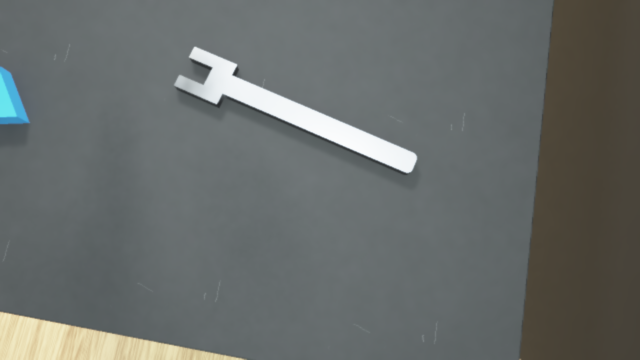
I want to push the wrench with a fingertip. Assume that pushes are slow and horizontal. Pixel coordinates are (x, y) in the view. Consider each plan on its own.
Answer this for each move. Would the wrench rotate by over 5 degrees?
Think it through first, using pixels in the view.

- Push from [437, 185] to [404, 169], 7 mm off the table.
Center of mass: [286, 111]
Looking along the push, its line passes 1 mm left of the center of mass.
That leaves almost no lever to turn it.
Answer: No.

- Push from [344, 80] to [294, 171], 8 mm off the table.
Center of mass: [286, 111]
Looking along the push, its line passes 37 mm left of the center of mass.
Pushing on the left turns it clockwise.
Answer: Yes.

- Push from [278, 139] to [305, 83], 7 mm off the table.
Center of mass: [286, 111]
Looking along the push, its line passes 5 mm right of the center of mass.
Pushing on the right turns it counterclockwise.
Answer: Yes.
